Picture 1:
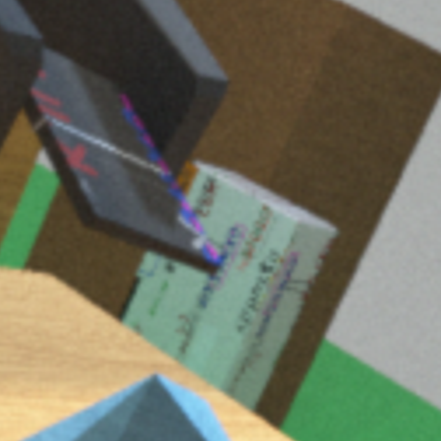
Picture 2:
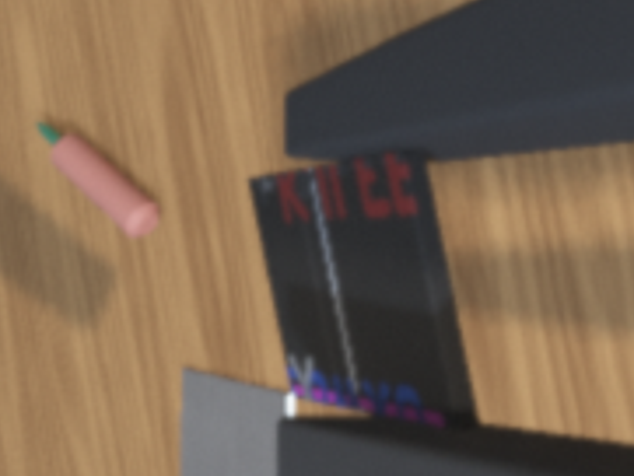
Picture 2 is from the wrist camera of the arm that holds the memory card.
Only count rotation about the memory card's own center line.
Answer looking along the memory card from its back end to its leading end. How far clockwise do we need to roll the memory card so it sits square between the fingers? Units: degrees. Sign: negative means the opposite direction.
13
